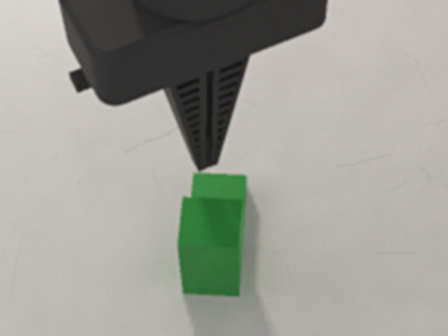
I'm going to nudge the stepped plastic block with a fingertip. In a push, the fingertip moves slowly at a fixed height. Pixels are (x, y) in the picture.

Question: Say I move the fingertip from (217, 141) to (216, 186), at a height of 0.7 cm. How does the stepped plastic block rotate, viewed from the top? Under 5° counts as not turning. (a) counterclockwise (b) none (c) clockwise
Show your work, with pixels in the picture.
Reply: In the picture, it goes mostly down.
The center of mass is at (213, 239). Projected to the push's height, it's at (213, 252).
The push's line passes through the center of mass.
Pushing down, through the center of mass, slides it with almost no turn.
Answer: b
